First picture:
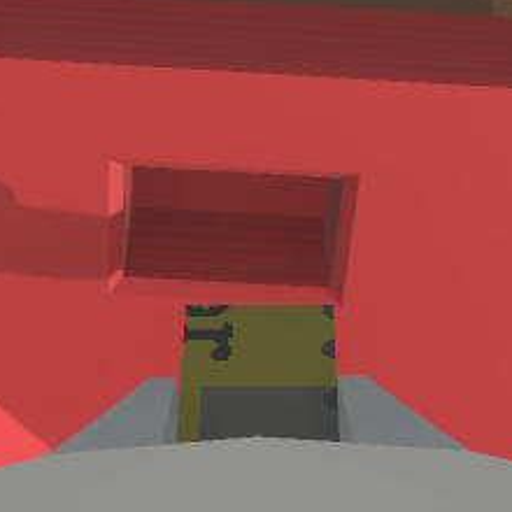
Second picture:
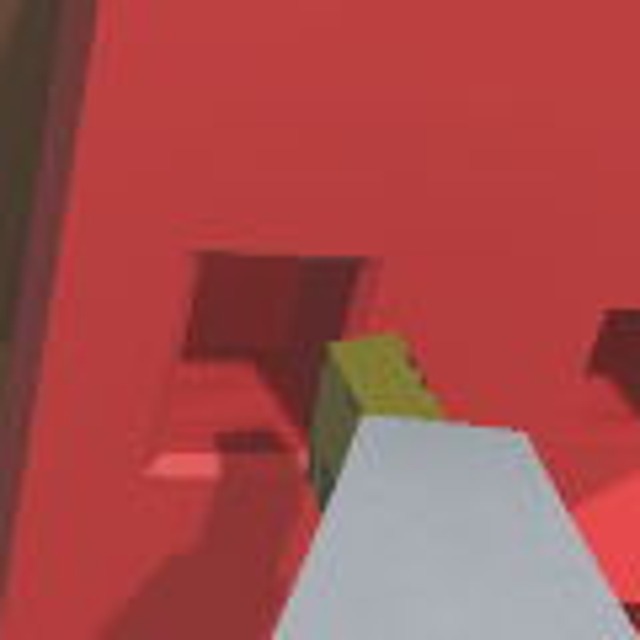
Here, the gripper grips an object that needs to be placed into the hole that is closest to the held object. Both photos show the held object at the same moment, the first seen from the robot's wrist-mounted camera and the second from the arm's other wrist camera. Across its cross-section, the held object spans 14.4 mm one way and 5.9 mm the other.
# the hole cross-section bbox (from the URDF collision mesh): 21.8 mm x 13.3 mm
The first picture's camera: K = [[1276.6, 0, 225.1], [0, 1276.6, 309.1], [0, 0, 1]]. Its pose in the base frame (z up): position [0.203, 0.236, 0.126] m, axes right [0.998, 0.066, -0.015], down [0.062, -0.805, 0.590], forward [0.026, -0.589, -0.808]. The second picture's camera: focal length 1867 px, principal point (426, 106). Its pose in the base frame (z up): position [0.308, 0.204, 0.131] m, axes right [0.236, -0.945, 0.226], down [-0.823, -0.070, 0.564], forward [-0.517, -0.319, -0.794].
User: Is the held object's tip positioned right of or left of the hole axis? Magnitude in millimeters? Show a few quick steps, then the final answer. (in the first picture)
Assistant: Tip at (259, 318), hole at (229, 235)
Gap along the axis ≈ 6.8 mm
Pushed straight in, it lands at (259, 279)
Its miss has a component of 29.5 px right
Scale that way ≈ 9.76 px/mm
Offset = 29.5 / 9.76 = 3.0 mm
=> Right, 3.0 mm
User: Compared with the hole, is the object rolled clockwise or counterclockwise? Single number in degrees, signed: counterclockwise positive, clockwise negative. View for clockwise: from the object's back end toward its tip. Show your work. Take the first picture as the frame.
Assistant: Across its tip, its midline runs from (197, 318) to (322, 318)
Matched to the hole, that would run from (197, 315) to (321, 321)
So it's rolled about 5° counterclockwise
=> 5
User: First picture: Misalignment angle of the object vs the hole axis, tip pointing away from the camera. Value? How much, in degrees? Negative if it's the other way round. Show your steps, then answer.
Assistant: If it were straight, the object would be seen about 37° from end-on
It's seen about 47° from end-on
Its back end leans 47 - 37 = 10° farther from the camera, so its tip points closer to the camera
=> -10
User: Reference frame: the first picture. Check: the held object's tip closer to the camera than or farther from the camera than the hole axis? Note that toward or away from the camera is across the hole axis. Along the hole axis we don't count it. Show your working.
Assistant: The first picture: tip at (259, 318), hole at (229, 235)
The second picture: tip at (345, 397), hole at (262, 369)
Let g be the gap along the axis, d the offset away from the first picture's camera, and s the offset to the right in the first picture
s ≈ 3.0 mm
In the first picture it looks 8.1 mm out along the axis: 0.54 g + 0.84 d - 0.02 s = 8.1
In the second picture it looks 6.0 mm across the axis (right is positive): 0.96 d + 0.28 s = 6.0
Solving: g = 6.8 mm, d = 5.4 mm
=> Farther
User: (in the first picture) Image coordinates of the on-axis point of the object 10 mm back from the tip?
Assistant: (258, 396)
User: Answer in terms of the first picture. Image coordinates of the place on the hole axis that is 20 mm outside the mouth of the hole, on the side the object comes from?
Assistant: (227, 358)
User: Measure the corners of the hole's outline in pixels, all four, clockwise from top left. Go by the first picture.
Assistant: (122, 172), (344, 185), (330, 295), (121, 283)
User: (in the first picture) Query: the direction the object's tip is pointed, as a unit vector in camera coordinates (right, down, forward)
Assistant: [0.03, -0.72, 0.69]
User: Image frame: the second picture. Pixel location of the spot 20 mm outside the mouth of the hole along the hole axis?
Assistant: (303, 550)
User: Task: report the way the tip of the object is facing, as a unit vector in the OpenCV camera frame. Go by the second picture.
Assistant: [-0.39, -0.57, 0.73]
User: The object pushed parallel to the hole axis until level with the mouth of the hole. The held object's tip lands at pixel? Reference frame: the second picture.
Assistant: (329, 340)
